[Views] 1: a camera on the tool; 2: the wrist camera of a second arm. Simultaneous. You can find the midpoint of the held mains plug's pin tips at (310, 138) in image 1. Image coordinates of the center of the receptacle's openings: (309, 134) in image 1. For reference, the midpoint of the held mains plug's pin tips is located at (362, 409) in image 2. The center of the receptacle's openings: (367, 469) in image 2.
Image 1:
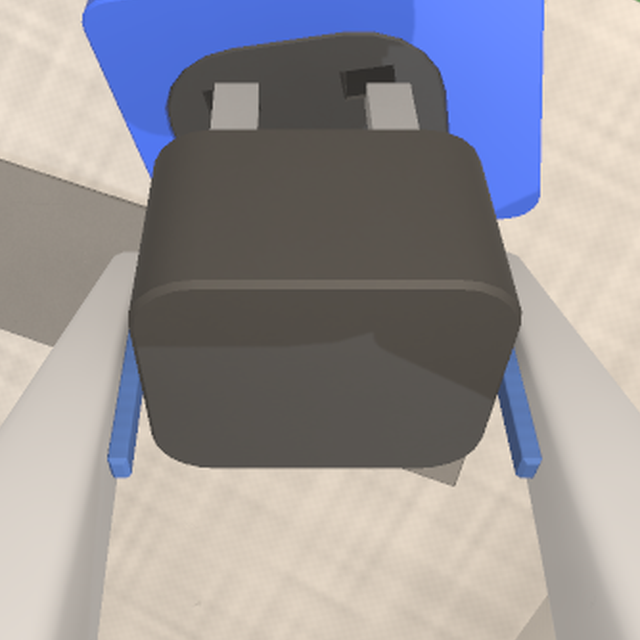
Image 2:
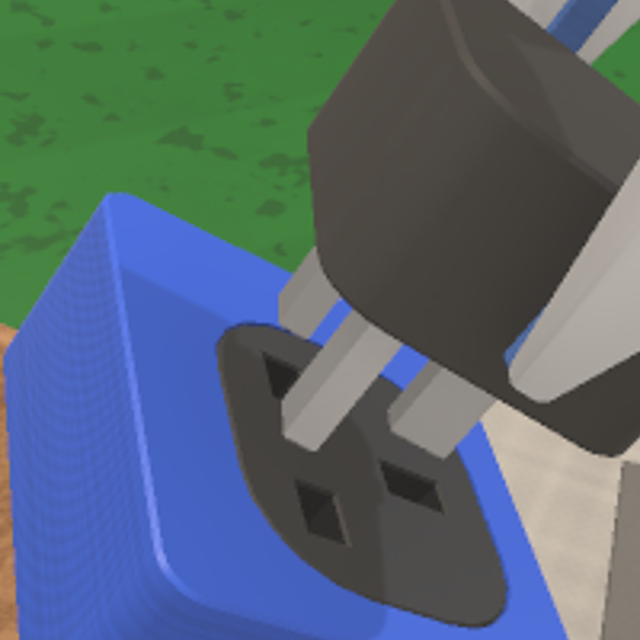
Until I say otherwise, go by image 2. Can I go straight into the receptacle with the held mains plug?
Not yet. Turn the held mains plug 11° anticlockwise, as seen from its tail end. Shift the held mains plug 5.2 mm to the right and 2.7 mm further from the camera. Then push it straight in.

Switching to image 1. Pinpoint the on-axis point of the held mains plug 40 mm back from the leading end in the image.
(320, 375)

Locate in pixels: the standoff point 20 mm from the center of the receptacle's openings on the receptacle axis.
(310, 229)

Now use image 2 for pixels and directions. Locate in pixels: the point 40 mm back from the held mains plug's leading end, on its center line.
(589, 133)

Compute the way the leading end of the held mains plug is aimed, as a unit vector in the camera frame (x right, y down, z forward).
[-0.60, 0.63, 0.49]

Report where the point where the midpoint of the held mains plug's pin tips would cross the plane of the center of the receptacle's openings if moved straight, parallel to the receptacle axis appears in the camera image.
(328, 447)

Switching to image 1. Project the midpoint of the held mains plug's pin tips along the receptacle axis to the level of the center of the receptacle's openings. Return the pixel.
(310, 108)
